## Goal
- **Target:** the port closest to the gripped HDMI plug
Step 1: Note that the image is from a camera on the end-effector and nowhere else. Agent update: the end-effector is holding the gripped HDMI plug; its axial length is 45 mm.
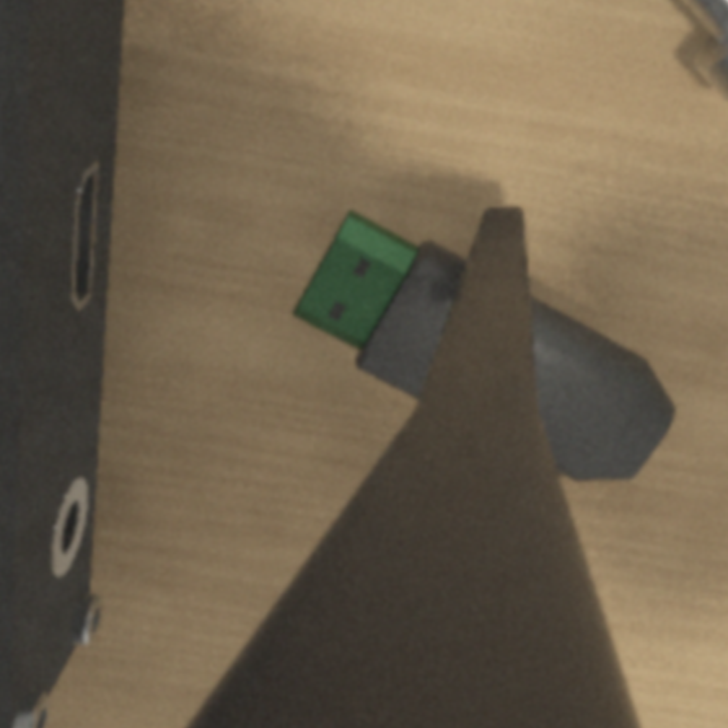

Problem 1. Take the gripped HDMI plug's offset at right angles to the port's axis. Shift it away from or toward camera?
Toward

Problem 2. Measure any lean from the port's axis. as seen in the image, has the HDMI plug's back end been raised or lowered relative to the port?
it's been lowered.

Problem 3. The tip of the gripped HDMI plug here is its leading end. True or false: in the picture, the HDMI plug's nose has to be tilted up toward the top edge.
False

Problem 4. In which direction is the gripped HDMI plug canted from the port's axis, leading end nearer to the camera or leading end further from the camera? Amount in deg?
Nearer, 8 deg

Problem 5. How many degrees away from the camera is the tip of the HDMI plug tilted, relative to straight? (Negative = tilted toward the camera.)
-8°

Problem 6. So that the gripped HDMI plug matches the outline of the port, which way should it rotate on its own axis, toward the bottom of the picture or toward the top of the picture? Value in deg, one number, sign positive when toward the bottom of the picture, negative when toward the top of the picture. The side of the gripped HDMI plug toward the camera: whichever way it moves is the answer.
0

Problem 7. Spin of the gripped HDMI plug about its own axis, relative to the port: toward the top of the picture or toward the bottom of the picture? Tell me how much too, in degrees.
0 deg
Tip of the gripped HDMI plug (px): (318, 264)
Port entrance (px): (83, 240)
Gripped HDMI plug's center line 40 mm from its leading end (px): (614, 423)
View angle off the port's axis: 74 deg
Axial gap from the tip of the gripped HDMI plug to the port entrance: 24.9 mm
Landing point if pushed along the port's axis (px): (98, 224)
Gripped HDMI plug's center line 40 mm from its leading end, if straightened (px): (660, 326)
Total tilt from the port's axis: 20 deg
